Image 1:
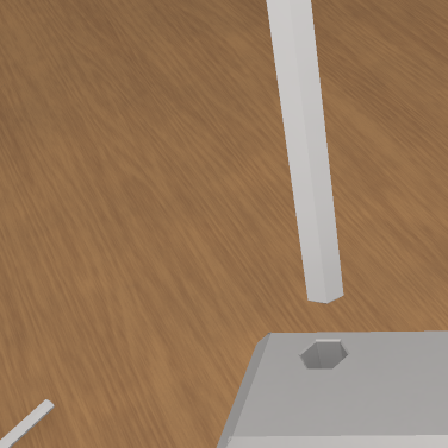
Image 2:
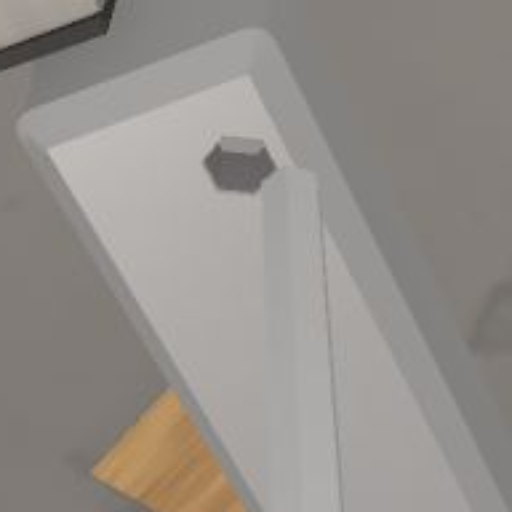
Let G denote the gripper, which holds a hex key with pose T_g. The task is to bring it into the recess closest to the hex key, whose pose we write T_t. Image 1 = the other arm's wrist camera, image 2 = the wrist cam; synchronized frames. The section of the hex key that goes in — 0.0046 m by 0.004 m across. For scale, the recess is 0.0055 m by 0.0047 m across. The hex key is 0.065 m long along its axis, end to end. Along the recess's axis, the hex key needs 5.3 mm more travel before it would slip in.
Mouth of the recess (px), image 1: (323, 353)
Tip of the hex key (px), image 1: (325, 294)
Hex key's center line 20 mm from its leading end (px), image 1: (305, 133)
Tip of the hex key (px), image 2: (291, 188)
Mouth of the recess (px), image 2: (239, 166)
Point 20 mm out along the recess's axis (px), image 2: (228, 330)
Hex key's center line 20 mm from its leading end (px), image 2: (300, 365)
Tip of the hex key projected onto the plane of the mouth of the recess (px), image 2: (292, 148)
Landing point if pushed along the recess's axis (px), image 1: (331, 329)

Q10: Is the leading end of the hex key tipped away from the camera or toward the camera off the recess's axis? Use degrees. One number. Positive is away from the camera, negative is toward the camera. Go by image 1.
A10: -1

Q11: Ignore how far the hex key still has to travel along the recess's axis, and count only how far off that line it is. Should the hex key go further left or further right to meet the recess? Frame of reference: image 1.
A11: left

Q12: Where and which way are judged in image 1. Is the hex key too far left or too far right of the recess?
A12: right

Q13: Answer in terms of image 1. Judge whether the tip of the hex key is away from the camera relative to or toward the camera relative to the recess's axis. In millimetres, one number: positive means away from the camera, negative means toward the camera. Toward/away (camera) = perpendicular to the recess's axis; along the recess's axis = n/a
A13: 4.1

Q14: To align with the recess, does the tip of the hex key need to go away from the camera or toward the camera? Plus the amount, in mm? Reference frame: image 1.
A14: 4.1 mm toward

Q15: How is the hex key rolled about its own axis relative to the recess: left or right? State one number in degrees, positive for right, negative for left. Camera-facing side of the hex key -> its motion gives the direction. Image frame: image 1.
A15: -14

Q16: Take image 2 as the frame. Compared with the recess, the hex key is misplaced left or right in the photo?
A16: Right

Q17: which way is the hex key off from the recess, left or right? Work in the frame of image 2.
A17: right

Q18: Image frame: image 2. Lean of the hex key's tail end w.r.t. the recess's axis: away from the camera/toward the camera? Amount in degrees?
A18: 1° away
